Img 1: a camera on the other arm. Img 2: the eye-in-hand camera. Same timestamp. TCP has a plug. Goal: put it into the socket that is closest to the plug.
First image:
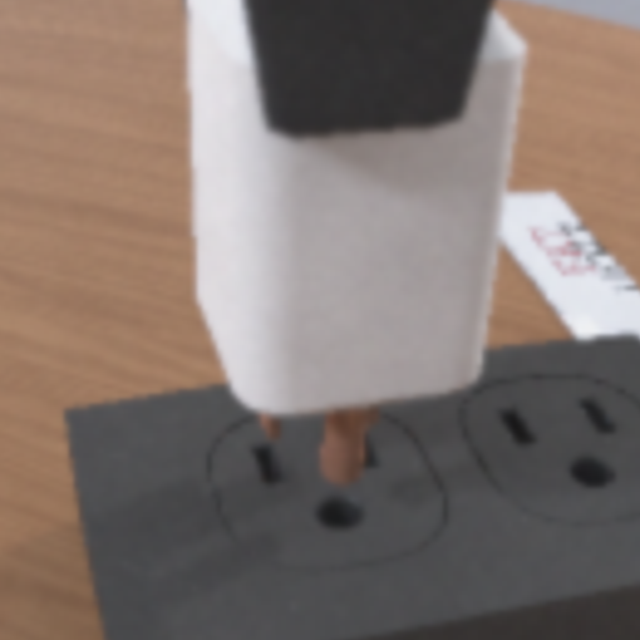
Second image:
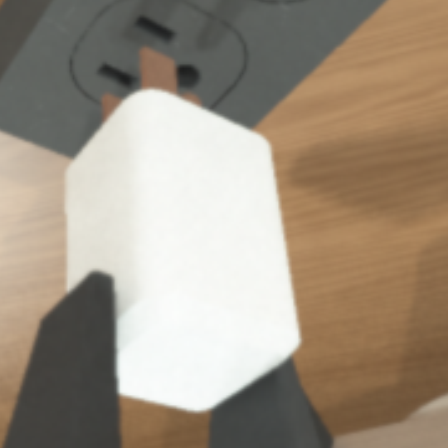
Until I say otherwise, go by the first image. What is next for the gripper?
It's lined up and straight, so slide it straight in.
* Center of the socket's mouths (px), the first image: (326, 481)
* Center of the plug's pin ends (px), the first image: (328, 444)
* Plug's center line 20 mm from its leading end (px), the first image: (335, 309)
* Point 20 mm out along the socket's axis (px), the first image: (332, 353)
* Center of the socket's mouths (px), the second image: (159, 65)
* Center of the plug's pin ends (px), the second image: (160, 89)
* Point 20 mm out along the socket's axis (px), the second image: (165, 147)
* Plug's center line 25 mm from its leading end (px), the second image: (170, 197)
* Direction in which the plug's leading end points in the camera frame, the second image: [-0.07, -0.88, 0.46]
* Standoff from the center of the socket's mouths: 6.1 mm
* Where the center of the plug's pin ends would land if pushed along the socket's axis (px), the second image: (158, 64)
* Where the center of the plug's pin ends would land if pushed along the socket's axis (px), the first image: (326, 480)
